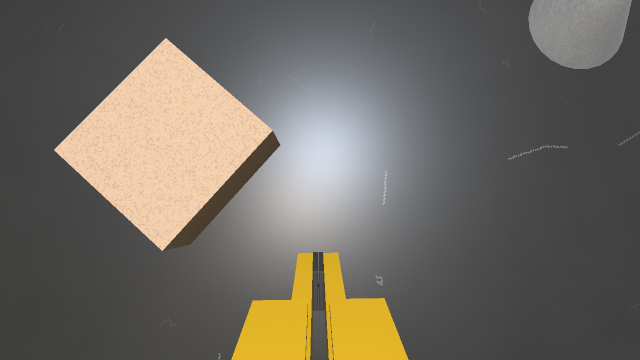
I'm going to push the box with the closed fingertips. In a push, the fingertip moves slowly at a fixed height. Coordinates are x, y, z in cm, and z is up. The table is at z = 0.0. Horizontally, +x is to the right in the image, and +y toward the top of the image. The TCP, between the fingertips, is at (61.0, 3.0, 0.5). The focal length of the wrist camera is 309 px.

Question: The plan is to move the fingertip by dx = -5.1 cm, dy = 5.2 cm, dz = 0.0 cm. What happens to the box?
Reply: It slides, and turns counterclockwise by about 15° (seen from above).

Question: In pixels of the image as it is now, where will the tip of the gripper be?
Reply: (205, 151)

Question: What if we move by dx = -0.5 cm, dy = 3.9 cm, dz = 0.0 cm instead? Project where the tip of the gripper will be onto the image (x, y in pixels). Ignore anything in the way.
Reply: (307, 179)

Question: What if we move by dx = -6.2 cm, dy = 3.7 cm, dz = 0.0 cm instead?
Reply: (179, 184)

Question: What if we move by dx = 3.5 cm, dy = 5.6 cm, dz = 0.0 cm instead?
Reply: (394, 142)
